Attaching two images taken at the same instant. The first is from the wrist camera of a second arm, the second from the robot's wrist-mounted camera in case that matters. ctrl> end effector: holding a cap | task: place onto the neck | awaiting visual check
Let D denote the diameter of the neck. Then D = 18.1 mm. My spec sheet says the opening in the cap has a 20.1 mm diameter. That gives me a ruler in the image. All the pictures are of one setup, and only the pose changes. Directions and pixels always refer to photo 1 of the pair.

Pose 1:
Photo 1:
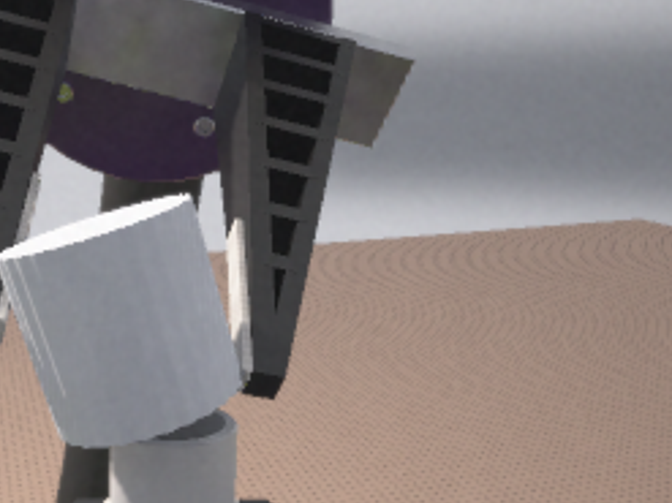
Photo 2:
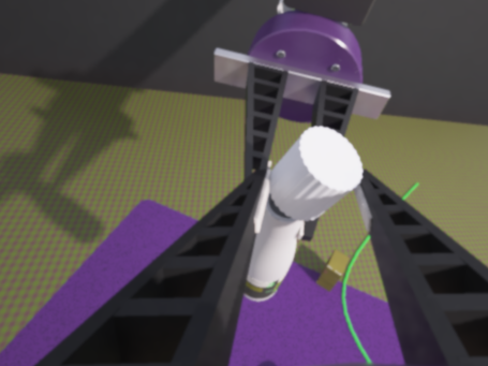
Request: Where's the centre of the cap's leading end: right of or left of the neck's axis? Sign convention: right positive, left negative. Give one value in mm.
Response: -3.2
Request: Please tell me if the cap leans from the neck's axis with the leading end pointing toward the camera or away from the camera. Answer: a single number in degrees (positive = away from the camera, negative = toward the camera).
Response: +1

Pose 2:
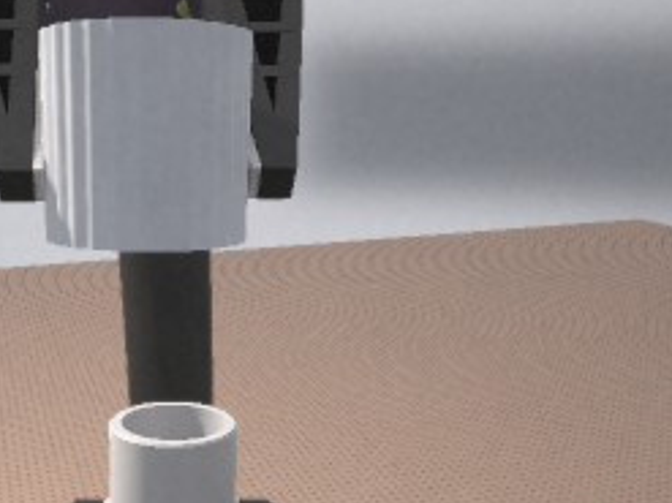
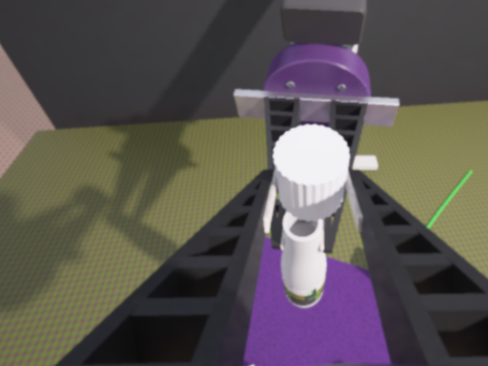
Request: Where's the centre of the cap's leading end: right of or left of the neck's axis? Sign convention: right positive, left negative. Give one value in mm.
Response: -3.7
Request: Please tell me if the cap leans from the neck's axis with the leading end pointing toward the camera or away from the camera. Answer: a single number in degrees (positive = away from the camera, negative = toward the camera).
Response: -1

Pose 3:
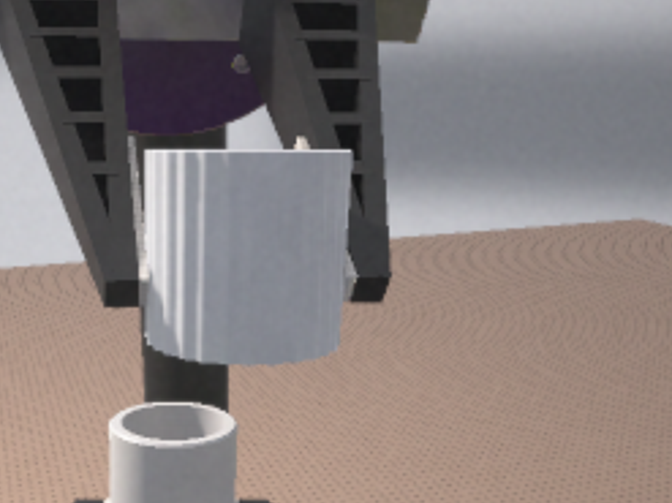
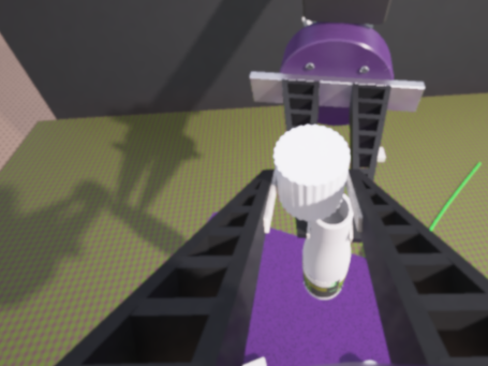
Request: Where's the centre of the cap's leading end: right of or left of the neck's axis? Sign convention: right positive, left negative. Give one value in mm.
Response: +9.2
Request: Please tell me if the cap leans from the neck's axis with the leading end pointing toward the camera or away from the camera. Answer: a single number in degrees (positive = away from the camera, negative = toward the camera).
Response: 0

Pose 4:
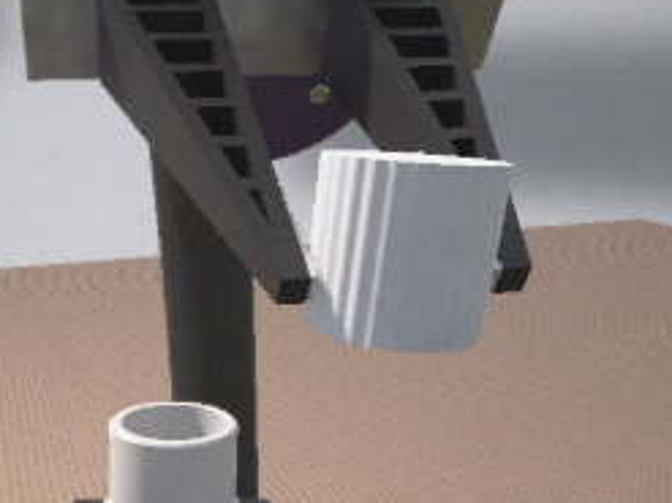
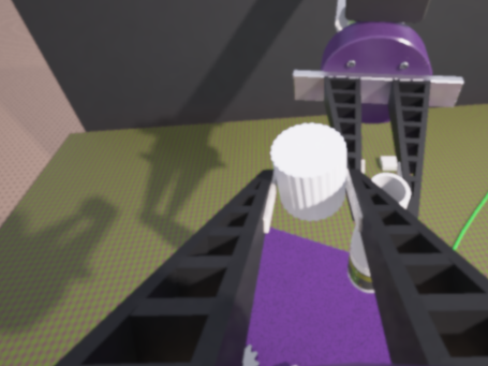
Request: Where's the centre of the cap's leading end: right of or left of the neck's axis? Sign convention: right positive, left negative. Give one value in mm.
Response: +30.3
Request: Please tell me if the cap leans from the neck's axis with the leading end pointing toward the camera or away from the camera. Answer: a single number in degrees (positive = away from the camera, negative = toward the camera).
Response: +2
